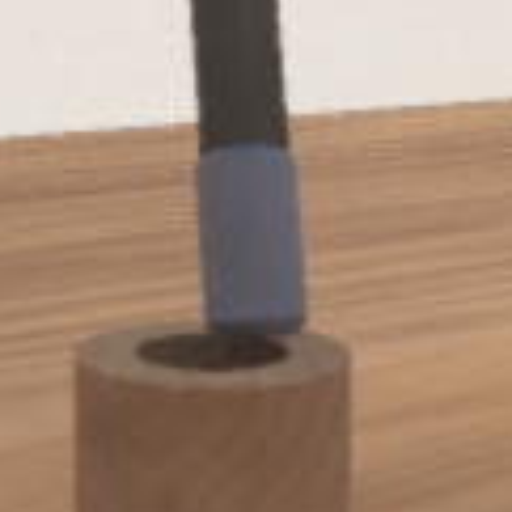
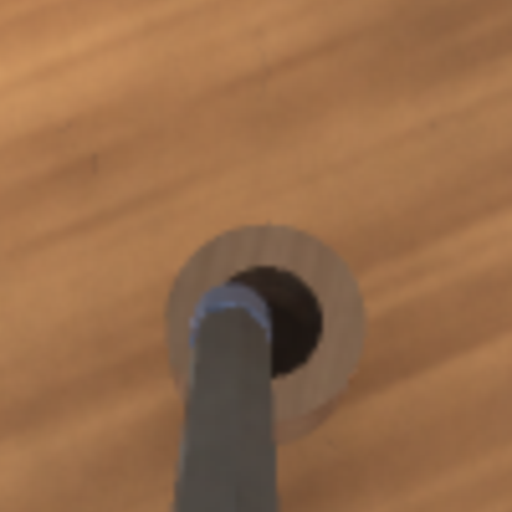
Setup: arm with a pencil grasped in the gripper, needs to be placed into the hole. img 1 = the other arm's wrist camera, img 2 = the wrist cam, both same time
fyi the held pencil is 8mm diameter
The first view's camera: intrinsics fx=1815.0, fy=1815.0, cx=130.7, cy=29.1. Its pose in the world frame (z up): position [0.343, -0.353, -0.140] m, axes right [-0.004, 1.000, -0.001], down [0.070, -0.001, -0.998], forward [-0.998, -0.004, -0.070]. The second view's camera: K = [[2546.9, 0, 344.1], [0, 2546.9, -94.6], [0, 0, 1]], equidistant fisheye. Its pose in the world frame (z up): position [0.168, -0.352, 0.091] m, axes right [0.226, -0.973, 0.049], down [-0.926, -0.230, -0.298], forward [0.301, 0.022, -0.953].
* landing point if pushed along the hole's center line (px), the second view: (231, 321)
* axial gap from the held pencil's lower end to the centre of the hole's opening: 1.0 mm

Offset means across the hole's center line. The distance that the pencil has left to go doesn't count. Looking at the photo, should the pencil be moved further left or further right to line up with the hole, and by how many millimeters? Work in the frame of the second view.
Further right, 3.6 mm

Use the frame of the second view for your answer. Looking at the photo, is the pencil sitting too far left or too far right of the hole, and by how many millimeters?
Too far left, 3.6 mm
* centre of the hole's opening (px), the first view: (212, 351)
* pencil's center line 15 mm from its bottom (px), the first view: (243, 142)
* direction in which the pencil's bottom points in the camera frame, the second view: [-0.04, 0.00, 1.00]
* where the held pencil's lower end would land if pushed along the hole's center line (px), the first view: (257, 349)

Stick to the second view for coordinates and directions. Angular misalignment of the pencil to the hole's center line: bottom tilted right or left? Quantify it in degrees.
1 degree right

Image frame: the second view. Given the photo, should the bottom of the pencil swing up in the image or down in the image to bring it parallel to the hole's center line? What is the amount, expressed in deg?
17 degrees down
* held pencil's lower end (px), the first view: (257, 335)
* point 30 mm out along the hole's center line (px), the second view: (271, 277)
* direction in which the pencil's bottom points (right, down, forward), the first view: [0.06, 0.97, -0.22]
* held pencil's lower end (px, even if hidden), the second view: (231, 319)
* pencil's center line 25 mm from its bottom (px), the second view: (229, 362)
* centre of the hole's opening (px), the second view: (265, 322)
